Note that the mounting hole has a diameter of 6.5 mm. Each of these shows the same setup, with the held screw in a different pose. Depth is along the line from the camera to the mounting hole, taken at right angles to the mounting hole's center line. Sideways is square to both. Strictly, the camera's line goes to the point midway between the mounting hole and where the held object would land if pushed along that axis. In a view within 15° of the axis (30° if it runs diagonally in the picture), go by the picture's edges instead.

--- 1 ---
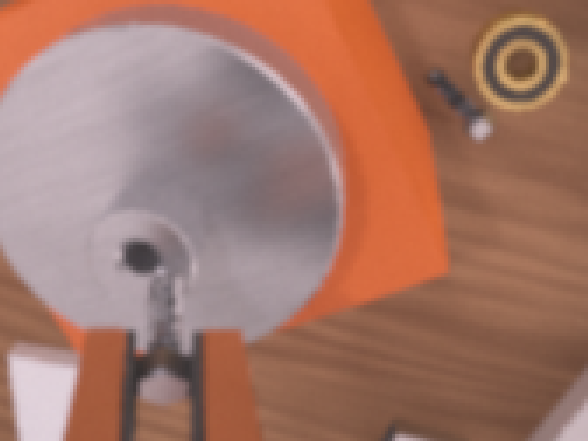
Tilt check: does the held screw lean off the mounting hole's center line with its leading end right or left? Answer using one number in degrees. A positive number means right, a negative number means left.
-16
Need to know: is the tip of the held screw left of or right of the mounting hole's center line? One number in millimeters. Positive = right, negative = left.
5.0
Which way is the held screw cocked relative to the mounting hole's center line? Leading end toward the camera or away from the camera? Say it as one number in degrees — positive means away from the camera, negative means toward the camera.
-8
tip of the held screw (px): (165, 280)

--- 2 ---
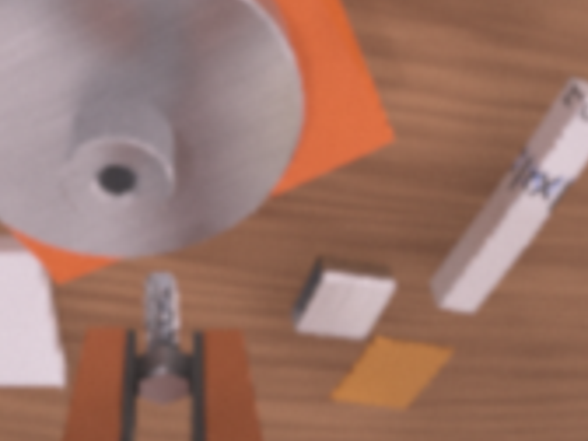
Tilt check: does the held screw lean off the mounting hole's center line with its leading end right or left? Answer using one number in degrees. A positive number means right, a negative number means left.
-2
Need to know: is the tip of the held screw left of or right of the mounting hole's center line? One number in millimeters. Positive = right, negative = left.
7.6
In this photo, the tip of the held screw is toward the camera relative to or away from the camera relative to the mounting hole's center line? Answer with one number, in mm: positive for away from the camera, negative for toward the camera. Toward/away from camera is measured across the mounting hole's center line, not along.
10.3
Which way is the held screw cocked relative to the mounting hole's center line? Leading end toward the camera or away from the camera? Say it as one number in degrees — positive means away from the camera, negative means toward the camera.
1
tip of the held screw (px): (160, 282)

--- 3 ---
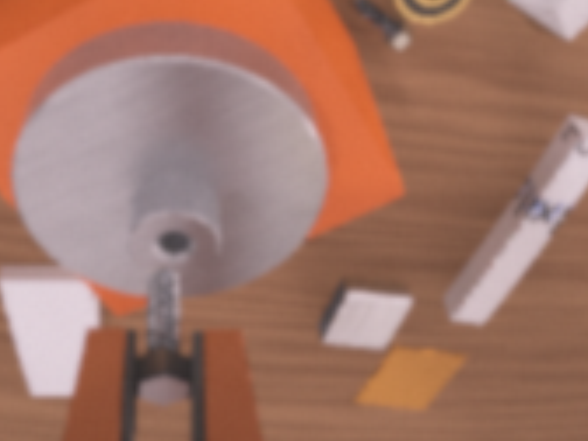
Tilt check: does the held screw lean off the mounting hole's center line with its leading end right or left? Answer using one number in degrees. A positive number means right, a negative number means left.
-1
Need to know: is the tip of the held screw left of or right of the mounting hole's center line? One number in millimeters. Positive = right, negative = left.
-1.8
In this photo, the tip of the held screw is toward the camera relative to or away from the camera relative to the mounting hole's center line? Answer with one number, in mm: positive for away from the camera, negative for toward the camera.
-19.4
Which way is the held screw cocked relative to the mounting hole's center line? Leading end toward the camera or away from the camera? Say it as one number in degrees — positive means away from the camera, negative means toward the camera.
-3
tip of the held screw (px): (163, 277)

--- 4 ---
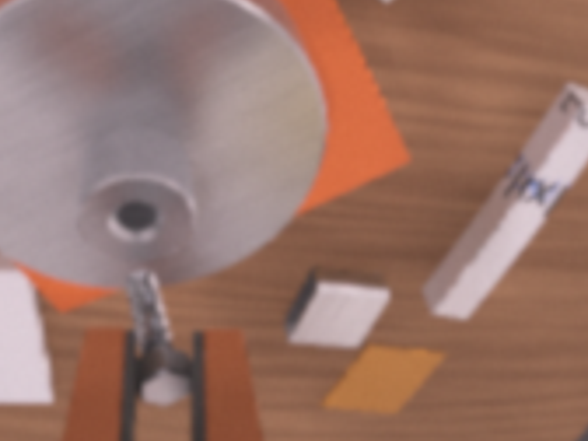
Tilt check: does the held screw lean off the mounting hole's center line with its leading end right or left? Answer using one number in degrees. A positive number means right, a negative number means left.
-8
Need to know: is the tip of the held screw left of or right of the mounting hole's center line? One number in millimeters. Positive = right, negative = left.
0.2
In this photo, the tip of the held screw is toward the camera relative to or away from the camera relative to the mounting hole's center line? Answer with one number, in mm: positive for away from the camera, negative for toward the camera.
10.1
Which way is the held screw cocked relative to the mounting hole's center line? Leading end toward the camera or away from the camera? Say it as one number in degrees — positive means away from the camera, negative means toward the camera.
-1
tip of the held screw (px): (140, 280)
